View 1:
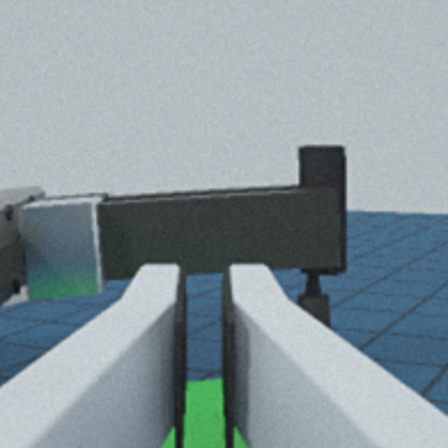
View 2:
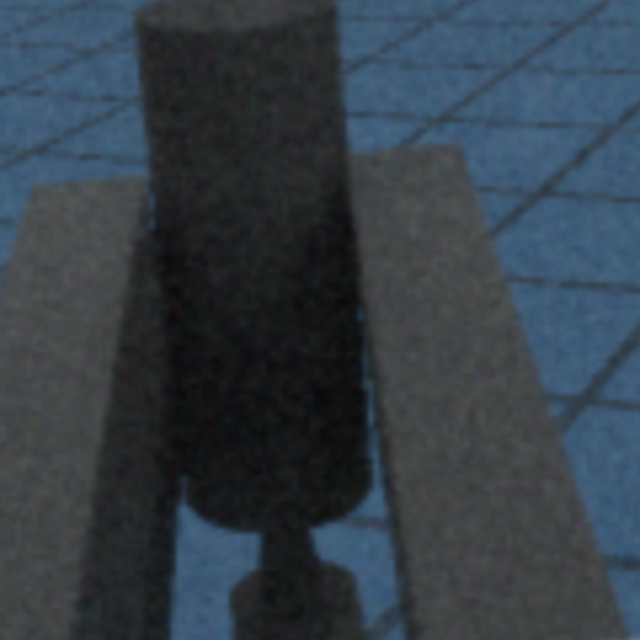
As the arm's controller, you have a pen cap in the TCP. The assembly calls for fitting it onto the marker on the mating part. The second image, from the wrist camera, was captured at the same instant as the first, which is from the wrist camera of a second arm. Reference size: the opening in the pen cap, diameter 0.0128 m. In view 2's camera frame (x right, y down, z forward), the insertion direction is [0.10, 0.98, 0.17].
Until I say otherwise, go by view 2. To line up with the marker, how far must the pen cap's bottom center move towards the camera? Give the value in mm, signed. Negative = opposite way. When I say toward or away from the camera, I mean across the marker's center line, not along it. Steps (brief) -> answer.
View 2: bottom at (279,490), marker at (283,514)
View 1: bottom at (323,271), marker at (312,273)
Let g be the gap along the axis, d the offset away from view 2's camera, and s the offset to the right in view 2
s ≈ 0.0 mm
In view 2 it looks 2.0 mm out along the axis: 0.88 g + 0.48 d = 2.0
In view 1 it looks 3.4 mm across the axis (right is positive): 0.98 d + 0.18 s = 3.4
Solving: g = 0.4 mm, d = 3.5 mm
=> 3.5
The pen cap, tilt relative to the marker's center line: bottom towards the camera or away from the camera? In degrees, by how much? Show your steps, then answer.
Bottom at (279,490)
30 mm back along its center line: (247,148)
If it were straight, that would be at (236,150)
The difference has a component of 0.6 px away from the camera
At about 3.81 px/mm, that's 0.6 / 3.81 = 0.2 mm
Its rear end leans asin(0.2 / 30) = 0° that way
=> 0°
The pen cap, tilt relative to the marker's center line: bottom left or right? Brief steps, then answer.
Bottom at (279,490)
30 mm back along its center line: (247,148)
If it were straight, that would be at (236,150)
The difference has a component of 11.6 px right
At about 12.9 px/mm, that's 11.6 / 12.9 = 0.9 mm
Its rear end leans asin(0.9 / 30) = 2° that way, so its bottom points left
=> Left
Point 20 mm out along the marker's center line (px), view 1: (311,212)
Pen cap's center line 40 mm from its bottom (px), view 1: (322,150)
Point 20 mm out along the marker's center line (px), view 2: (253,289)
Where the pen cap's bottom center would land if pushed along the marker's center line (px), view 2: (280,494)
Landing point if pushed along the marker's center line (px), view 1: (323,272)
